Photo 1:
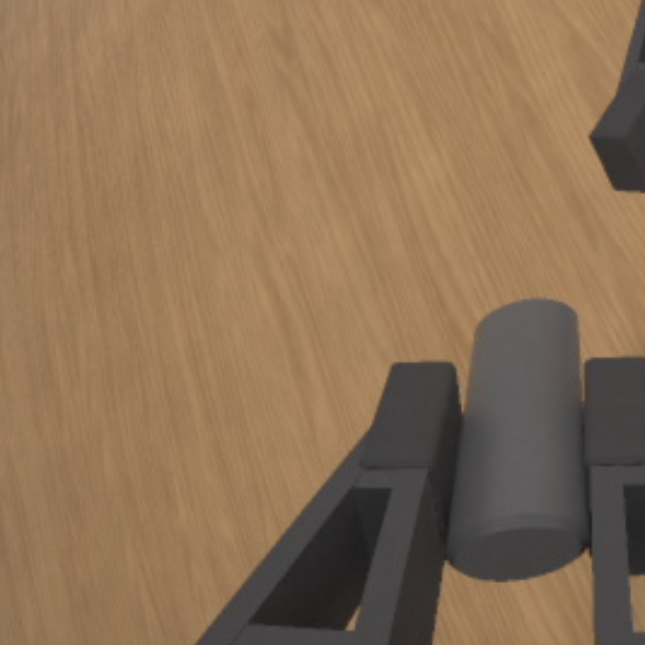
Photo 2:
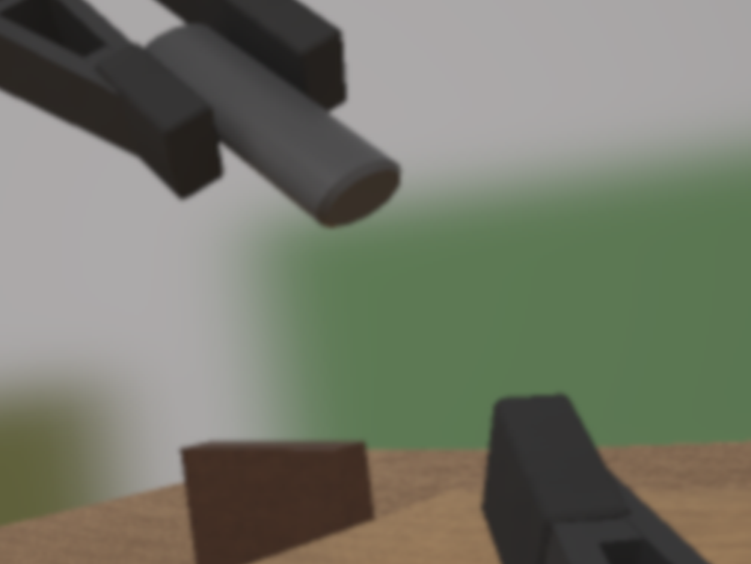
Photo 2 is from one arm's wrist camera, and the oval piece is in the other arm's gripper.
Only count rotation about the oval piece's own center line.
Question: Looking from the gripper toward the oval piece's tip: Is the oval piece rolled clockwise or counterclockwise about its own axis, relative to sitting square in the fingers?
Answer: Counterclockwise
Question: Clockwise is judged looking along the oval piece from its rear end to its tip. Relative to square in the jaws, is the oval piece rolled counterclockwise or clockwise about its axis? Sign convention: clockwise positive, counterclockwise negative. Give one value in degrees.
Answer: -14
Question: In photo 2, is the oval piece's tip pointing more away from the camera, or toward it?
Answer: Toward
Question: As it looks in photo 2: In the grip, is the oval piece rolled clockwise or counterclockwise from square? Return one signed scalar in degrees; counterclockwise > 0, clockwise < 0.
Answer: -14
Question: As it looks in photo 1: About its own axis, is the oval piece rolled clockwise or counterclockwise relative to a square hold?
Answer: Counterclockwise
